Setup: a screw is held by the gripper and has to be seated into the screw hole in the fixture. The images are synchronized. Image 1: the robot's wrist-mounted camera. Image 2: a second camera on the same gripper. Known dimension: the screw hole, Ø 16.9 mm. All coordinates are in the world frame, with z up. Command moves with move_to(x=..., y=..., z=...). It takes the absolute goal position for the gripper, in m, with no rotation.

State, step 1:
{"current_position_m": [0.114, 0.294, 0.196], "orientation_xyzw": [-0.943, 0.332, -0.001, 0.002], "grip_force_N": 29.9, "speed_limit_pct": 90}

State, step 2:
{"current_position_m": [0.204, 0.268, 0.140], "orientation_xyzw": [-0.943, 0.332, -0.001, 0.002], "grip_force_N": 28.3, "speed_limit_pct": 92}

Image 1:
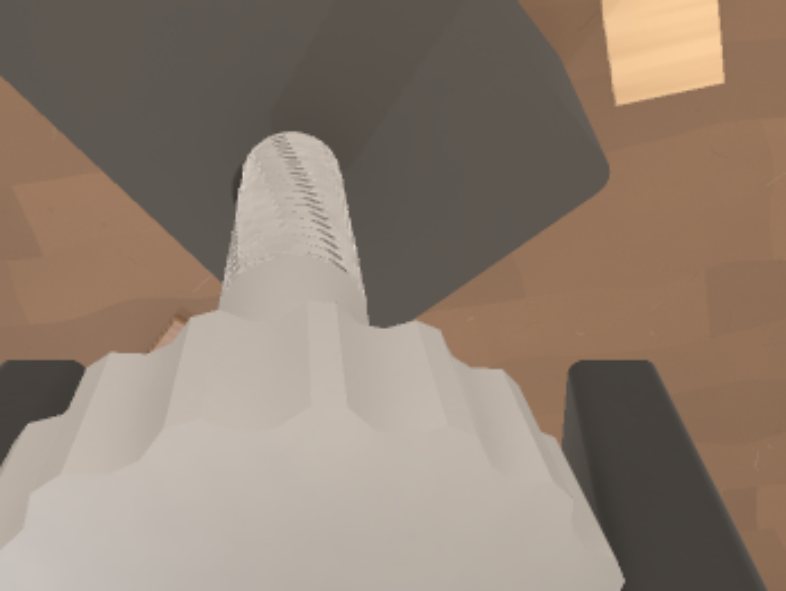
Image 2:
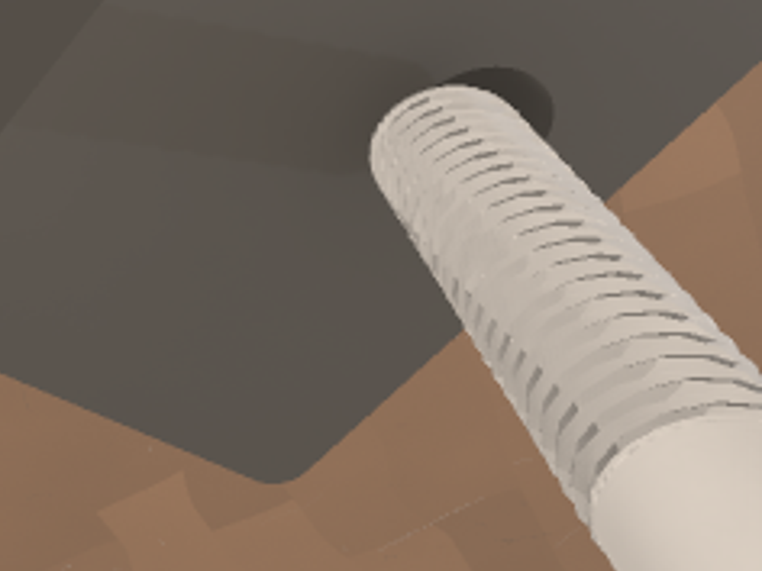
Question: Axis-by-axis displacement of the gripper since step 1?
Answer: [0.090, -0.026, -0.056]
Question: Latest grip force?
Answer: 28.3 N
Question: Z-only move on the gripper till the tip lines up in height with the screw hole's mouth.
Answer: move_to(x=0.204, y=0.268, z=0.136)
